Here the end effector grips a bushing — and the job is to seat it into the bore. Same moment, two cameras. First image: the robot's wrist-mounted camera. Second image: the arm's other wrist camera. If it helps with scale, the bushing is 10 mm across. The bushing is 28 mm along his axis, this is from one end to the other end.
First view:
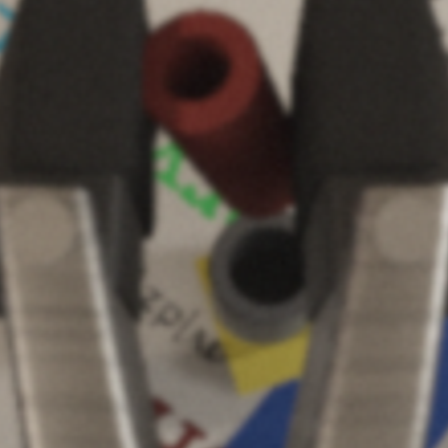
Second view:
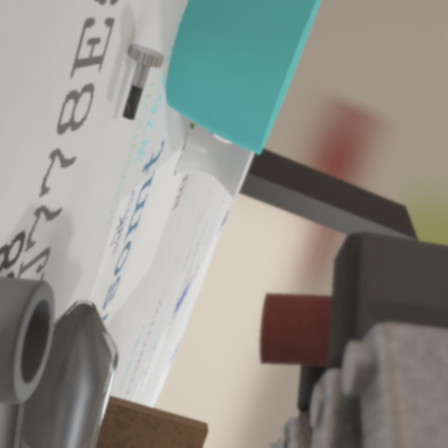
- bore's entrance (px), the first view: (269, 265)
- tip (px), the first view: (260, 171)
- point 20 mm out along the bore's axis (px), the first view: (277, 224)
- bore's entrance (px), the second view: (36, 340)
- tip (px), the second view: (264, 327)
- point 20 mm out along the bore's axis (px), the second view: (199, 351)
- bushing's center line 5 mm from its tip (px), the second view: (299, 329)
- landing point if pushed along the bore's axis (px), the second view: (40, 310)
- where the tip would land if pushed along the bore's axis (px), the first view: (253, 240)
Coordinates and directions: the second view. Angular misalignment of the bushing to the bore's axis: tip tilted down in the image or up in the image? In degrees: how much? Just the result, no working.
down, 2°
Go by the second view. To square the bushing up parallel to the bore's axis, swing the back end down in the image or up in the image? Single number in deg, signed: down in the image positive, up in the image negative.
2
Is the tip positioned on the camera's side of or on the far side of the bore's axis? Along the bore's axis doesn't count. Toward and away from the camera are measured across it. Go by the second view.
camera's side
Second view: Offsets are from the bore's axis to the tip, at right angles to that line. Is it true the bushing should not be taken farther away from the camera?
No
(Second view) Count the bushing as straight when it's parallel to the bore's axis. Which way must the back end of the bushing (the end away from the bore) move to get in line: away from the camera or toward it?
Away from the camera
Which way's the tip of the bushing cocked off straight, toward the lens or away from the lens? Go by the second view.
Away
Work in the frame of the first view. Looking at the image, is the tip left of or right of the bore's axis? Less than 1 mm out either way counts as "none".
left
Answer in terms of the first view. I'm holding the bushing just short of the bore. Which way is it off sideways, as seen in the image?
Left.
